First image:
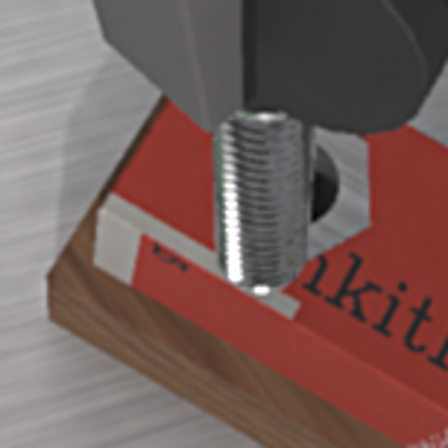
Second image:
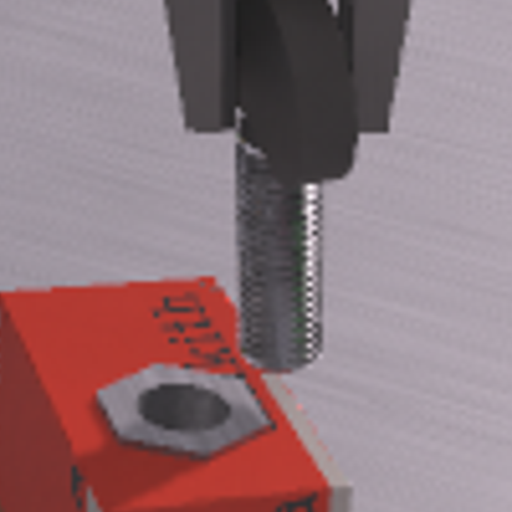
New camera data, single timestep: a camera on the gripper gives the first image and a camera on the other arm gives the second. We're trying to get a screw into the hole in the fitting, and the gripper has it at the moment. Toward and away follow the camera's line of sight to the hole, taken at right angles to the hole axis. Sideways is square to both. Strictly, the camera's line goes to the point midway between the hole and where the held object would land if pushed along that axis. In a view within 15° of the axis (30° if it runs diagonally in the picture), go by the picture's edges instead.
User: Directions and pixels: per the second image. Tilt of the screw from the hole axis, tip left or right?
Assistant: right
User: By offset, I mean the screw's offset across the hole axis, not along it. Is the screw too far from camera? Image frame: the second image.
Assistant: Yes
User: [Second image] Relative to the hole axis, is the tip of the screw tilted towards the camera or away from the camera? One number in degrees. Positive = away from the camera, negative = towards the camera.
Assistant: 16
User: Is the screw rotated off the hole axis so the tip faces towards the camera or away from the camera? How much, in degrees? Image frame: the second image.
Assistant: 16° away
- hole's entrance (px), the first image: [293, 181]
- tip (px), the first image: [261, 254]
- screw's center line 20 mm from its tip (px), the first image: [263, 152]
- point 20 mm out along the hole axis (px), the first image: [325, 123]
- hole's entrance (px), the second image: [182, 407]
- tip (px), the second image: [280, 345]
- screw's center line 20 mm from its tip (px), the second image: [280, 215]
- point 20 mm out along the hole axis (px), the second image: [196, 250]
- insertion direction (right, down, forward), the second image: [-0.07, 0.91, 0.40]
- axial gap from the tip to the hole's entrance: 6.5 mm
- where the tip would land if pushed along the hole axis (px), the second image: [274, 394]
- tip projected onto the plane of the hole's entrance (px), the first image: [253, 268]
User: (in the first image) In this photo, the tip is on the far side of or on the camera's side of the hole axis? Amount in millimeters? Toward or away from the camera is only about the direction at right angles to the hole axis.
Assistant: 11.5 mm to the camera's side
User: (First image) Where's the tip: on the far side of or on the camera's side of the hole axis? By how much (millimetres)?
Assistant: 11.5 mm to the camera's side
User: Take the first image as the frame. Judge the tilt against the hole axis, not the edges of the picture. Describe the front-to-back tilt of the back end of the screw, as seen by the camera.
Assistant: Leaning away from the camera
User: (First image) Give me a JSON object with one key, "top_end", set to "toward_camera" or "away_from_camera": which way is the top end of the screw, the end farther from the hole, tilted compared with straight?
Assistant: {"top_end": "away_from_camera"}
